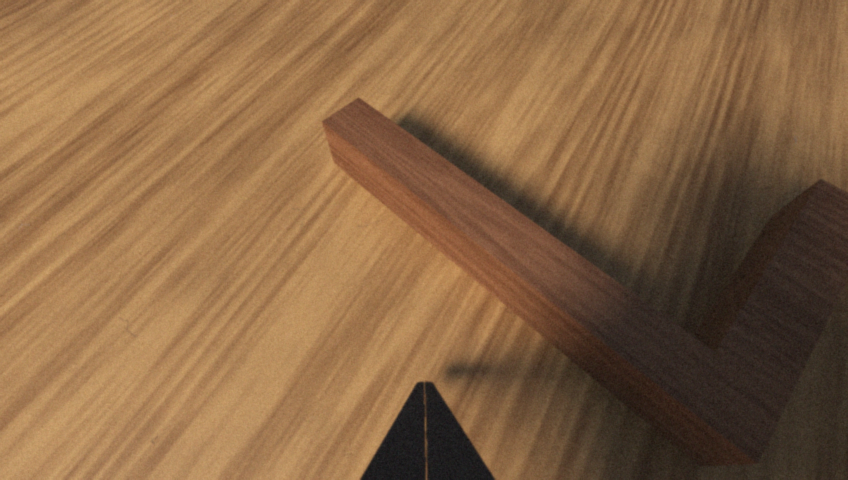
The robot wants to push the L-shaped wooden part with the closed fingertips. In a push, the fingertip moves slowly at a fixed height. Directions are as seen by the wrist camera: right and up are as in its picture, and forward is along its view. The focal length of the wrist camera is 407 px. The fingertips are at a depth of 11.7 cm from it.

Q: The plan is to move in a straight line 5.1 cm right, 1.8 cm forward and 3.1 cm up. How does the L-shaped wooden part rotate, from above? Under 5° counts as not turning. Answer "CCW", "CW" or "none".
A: none

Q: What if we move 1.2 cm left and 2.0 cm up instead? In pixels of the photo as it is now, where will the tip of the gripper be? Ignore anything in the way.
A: (381, 319)

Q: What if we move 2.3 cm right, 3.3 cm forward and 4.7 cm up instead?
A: (488, 227)

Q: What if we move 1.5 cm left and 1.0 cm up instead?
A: (371, 354)
